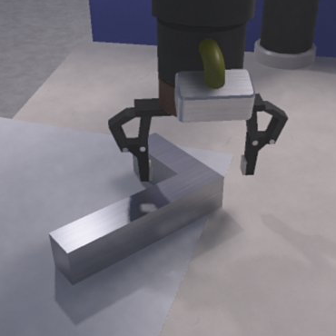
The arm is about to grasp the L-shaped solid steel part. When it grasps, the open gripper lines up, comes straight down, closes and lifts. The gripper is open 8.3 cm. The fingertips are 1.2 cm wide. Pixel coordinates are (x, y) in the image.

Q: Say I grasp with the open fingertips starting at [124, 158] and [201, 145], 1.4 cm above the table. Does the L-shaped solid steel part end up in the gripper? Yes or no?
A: No
